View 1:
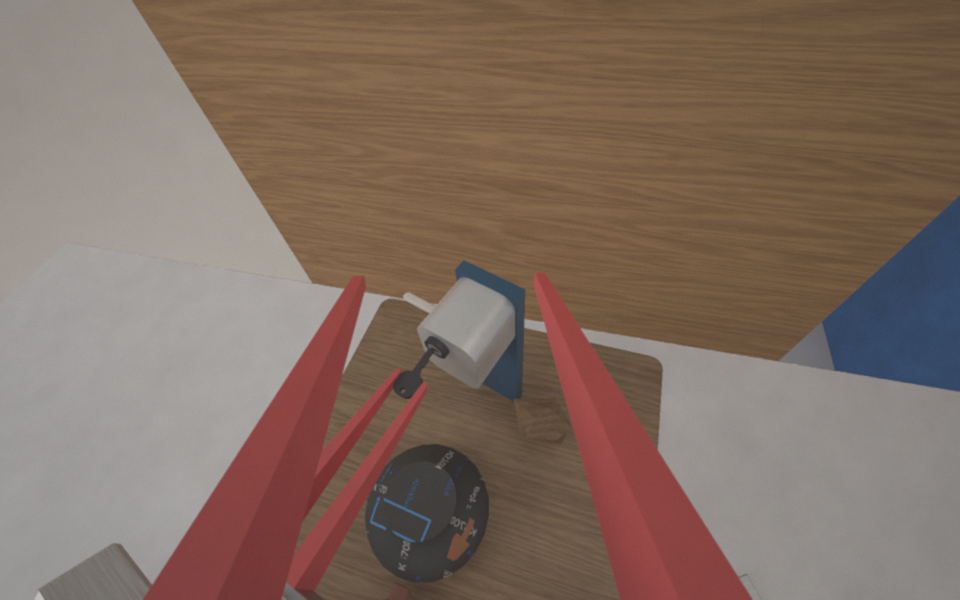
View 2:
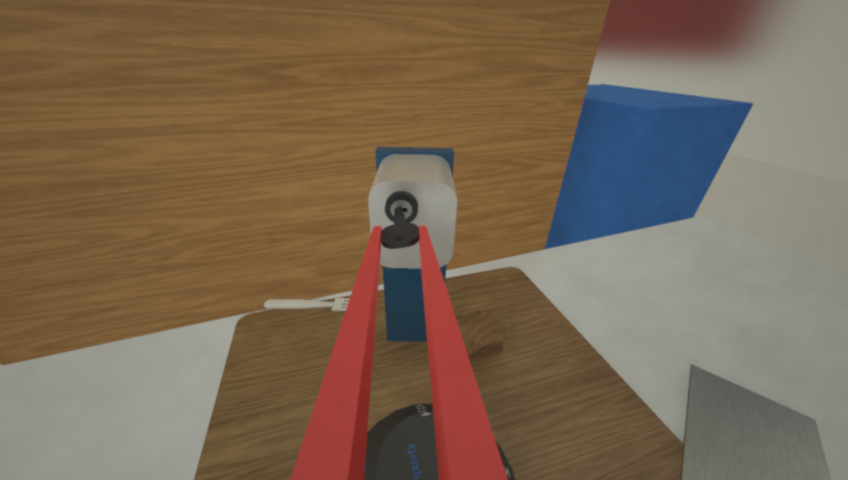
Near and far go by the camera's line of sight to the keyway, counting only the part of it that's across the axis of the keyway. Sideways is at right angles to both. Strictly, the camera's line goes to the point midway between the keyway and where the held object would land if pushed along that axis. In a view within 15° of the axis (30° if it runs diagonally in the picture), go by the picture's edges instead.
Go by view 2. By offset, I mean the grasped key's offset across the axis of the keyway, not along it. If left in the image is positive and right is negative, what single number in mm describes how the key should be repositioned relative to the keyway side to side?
-0.9 mm
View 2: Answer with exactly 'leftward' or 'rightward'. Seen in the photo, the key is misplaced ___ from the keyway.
leftward
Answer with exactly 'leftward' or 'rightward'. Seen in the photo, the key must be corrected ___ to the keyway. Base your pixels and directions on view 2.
rightward
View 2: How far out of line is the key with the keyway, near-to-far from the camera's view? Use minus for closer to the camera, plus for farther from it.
-1.4 mm
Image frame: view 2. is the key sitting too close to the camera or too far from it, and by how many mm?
too close to the camera, 1.4 mm
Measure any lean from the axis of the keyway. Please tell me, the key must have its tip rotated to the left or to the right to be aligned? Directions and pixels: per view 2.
To the right.
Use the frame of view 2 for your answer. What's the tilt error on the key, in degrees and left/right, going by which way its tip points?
3.6° left
